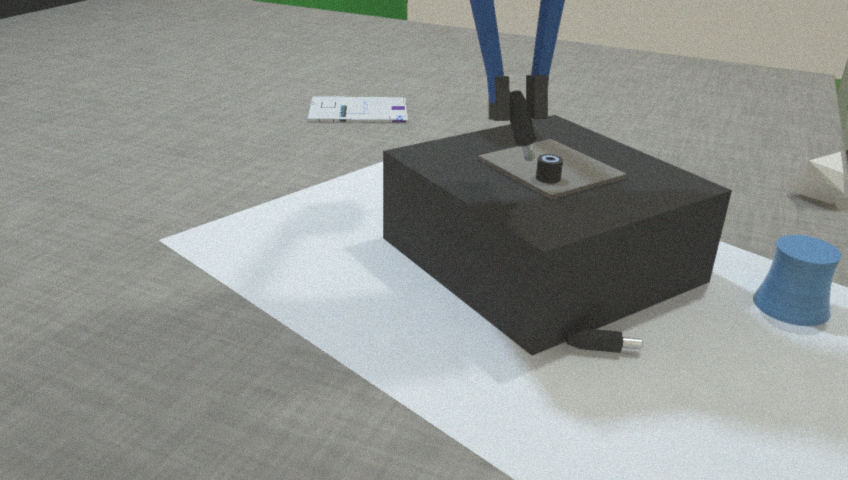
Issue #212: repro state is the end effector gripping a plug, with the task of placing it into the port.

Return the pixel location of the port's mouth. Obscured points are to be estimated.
(550, 158)
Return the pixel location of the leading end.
(530, 159)
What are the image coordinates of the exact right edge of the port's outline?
(555, 159)
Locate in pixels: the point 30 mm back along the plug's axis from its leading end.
(517, 108)
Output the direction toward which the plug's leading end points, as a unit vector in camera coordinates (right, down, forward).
[0.28, 0.80, 0.53]
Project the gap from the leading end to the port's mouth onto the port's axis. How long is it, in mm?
8 mm
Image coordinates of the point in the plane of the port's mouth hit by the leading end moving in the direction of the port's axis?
(529, 173)
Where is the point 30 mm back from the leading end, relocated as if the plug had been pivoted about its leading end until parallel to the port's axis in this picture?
(536, 104)
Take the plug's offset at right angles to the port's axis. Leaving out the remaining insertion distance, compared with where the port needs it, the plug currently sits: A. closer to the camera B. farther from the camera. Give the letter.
A
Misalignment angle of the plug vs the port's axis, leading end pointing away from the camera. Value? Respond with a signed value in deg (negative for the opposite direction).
8
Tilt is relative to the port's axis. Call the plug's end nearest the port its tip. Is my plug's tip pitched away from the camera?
Yes.
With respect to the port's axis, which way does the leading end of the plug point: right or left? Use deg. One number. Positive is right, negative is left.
17
